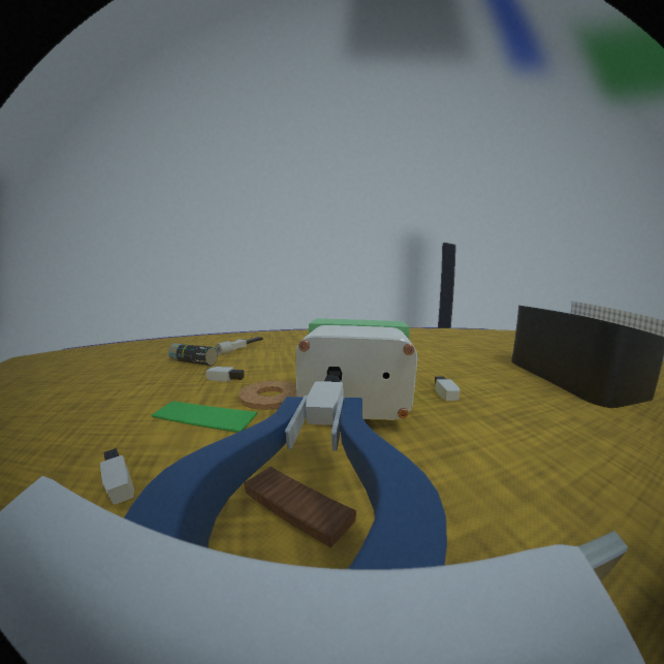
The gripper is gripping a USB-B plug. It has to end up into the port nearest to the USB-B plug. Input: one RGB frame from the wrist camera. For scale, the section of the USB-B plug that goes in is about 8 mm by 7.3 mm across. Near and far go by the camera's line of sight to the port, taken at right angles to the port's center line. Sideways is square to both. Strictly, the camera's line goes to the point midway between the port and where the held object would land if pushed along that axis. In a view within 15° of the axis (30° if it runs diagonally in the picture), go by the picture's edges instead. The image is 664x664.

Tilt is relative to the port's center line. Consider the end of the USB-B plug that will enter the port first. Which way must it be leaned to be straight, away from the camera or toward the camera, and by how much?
Away from the camera, 3.5°

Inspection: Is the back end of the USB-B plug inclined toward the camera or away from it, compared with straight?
The back end is inclined 3.5° away from the camera.

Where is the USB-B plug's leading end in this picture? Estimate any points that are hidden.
(332, 381)

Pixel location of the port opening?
(334, 373)

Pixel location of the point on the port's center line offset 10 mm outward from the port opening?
(332, 379)

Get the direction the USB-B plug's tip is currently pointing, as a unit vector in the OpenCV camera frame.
[0.06, -0.34, 0.94]

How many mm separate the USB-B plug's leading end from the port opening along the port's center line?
8.8 mm

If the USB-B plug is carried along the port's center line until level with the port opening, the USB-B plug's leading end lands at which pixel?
(334, 376)
